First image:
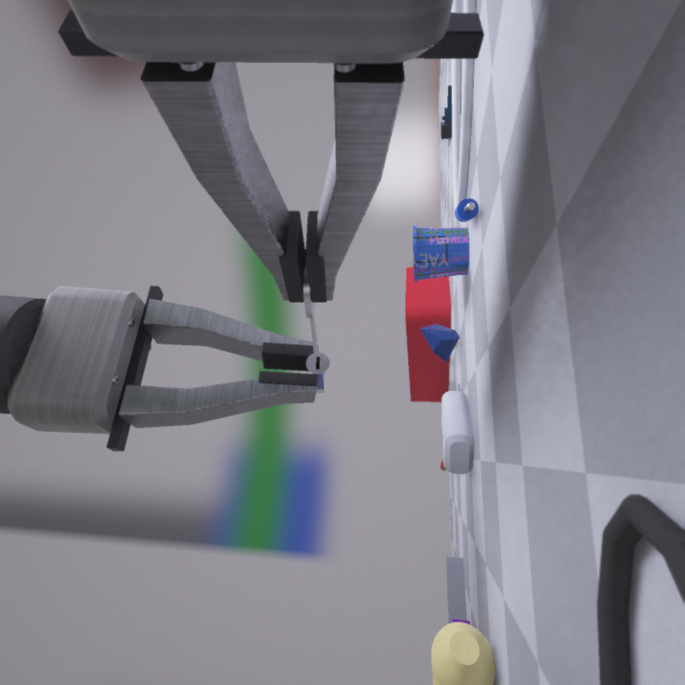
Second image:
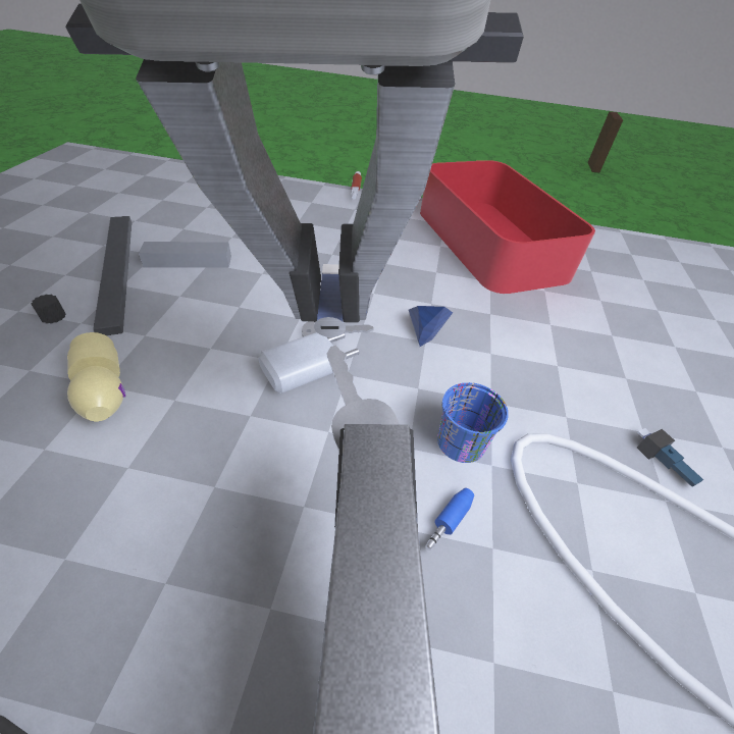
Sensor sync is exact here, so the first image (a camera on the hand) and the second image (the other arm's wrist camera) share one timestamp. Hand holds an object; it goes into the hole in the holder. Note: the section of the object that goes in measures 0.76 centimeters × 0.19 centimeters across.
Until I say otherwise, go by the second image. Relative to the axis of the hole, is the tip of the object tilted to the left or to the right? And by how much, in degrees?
Left, 20 degrees
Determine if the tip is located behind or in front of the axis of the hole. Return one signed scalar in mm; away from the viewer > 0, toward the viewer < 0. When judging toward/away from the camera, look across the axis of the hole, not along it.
-0.5
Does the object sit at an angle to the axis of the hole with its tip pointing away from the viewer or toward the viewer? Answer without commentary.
Away
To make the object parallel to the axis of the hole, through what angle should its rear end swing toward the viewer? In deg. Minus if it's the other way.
-4
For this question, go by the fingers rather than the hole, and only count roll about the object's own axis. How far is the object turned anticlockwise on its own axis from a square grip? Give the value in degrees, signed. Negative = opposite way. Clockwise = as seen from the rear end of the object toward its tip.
0
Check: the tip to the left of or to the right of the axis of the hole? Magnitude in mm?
Right, 2.1 mm
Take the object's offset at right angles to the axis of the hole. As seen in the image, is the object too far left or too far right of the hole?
Too far right
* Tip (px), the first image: [316, 351]
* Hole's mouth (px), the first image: [317, 363]
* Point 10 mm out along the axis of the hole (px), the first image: [316, 355]
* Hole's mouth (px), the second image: [329, 327]
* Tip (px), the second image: [333, 347]
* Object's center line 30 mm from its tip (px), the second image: [356, 406]
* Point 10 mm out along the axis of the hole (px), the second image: [328, 346]
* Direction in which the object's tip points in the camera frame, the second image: [-0.34, -0.77, 0.54]
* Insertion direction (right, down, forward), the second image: [0.01, -0.83, 0.55]
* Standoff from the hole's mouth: 10.6 mm
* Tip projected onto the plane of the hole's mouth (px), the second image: [334, 327]
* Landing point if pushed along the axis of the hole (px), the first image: [317, 359]
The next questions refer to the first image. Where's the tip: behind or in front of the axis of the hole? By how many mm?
Behind, 2.2 mm
